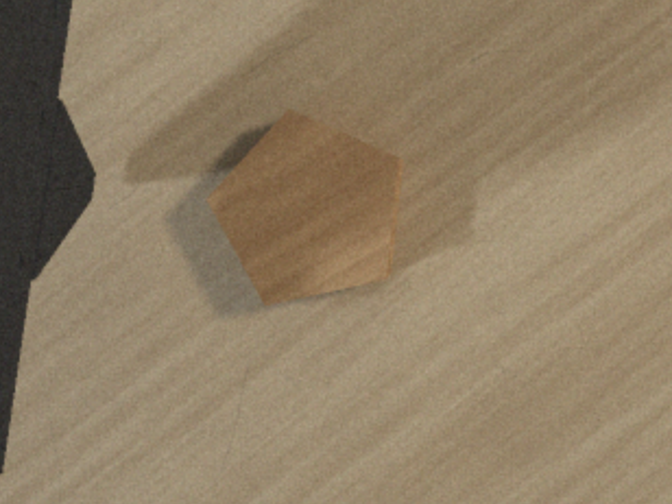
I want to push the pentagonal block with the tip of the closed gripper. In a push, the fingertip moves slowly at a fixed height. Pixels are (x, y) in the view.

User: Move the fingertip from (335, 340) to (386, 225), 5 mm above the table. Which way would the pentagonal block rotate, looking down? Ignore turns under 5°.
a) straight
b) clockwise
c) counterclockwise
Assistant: c
